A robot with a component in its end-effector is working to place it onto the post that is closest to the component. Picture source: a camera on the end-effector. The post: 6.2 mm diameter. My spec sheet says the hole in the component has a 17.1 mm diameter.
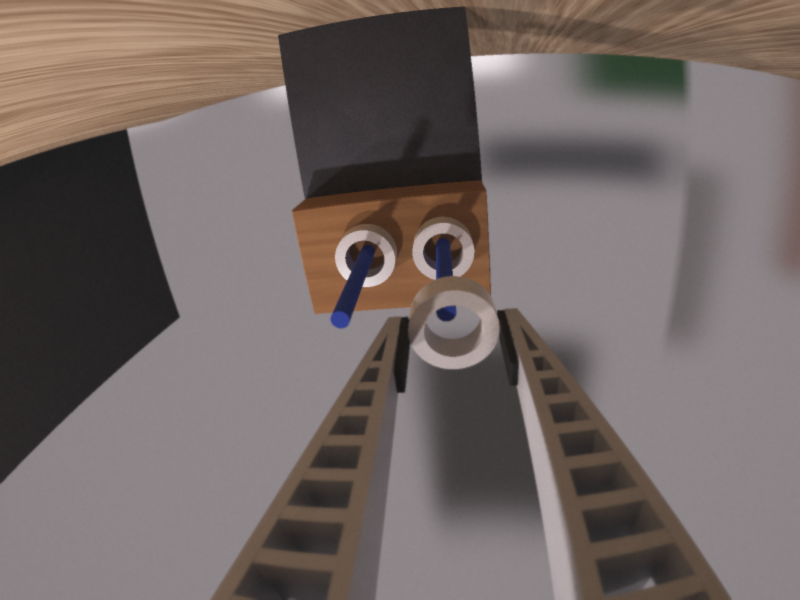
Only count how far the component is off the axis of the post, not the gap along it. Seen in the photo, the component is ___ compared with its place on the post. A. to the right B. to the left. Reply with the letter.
A

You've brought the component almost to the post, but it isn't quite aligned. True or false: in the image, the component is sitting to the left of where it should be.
False

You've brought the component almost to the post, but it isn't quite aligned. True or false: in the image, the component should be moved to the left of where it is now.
True
